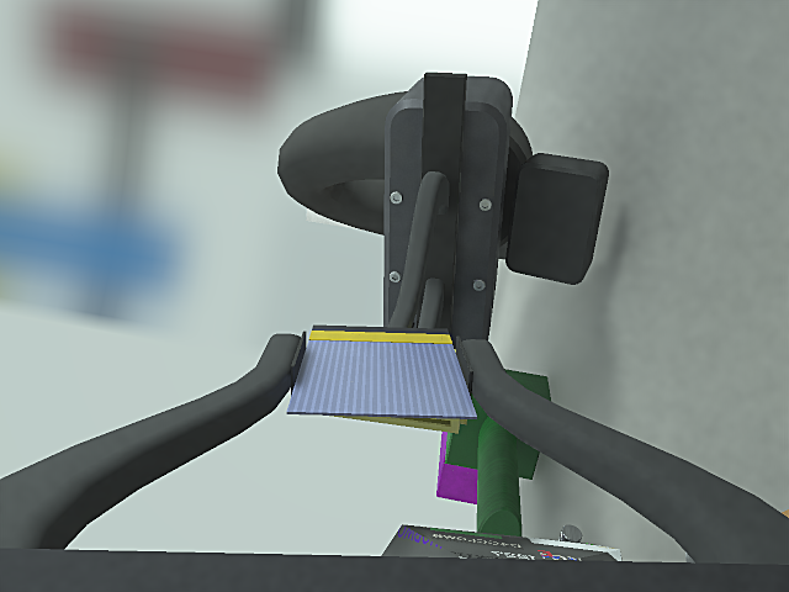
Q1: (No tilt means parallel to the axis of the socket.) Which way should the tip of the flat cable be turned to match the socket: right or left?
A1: Right
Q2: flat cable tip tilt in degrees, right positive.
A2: -8
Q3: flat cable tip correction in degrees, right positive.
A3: 8
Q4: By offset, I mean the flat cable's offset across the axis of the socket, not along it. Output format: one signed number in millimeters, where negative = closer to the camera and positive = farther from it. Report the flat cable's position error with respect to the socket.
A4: -27
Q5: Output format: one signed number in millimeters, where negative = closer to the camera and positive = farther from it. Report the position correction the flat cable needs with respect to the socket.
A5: 27
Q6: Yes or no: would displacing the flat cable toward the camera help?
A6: No
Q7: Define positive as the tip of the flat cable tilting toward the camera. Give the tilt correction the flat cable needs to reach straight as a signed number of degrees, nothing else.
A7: 17
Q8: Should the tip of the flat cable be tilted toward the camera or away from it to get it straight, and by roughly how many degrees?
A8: Toward the camera, 17°
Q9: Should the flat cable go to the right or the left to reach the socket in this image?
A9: The right
